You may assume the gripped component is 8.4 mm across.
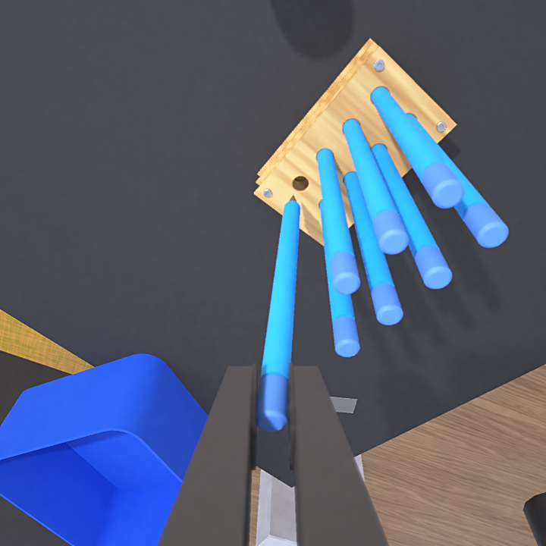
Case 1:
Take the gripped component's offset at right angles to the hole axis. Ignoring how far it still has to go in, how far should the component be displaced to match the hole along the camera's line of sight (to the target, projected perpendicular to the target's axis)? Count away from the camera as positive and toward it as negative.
-2 mm

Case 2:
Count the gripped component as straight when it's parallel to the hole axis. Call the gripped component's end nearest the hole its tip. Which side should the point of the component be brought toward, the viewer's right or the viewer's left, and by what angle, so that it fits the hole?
The viewer's left, 2°

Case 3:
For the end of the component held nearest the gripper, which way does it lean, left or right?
left

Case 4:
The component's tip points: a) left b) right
b

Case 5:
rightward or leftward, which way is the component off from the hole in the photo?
leftward

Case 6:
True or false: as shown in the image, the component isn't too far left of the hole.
False
